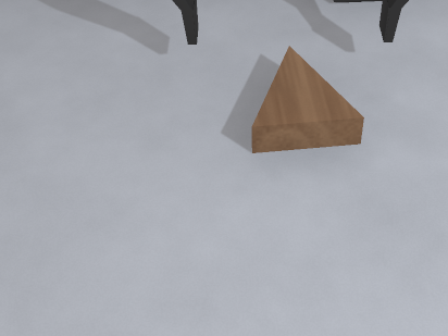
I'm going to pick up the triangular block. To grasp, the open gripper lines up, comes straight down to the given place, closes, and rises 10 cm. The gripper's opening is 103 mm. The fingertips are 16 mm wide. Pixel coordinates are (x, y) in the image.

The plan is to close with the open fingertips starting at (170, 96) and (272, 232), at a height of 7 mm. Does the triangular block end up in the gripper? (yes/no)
no
